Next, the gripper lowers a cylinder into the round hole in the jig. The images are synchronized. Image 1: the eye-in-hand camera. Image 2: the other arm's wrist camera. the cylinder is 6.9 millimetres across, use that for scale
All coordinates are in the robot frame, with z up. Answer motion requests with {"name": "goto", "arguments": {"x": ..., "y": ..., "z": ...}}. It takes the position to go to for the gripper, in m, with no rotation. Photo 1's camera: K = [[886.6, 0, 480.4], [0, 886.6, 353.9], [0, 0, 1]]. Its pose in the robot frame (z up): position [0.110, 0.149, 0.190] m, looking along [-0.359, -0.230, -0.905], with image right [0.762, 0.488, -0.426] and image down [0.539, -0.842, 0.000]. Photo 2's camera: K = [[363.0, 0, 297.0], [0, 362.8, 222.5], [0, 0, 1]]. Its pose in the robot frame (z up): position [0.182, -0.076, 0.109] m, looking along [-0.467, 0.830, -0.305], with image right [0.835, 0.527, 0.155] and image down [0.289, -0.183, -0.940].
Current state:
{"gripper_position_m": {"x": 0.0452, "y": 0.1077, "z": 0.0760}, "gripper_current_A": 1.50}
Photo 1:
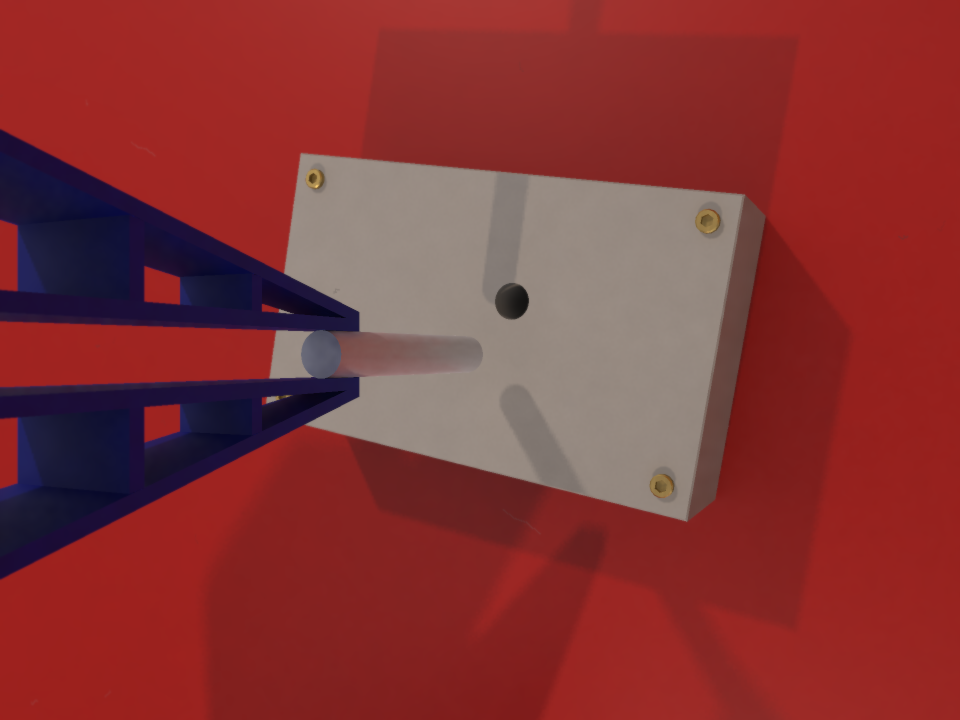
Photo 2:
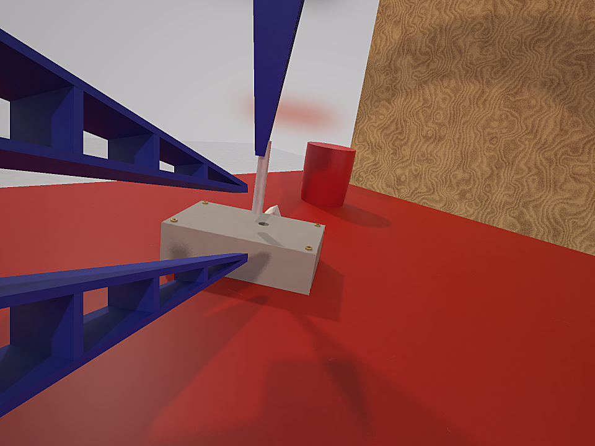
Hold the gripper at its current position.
{"name": "goto", "arguments": {"x": 0.0452, "y": 0.1077, "z": 0.0760}}
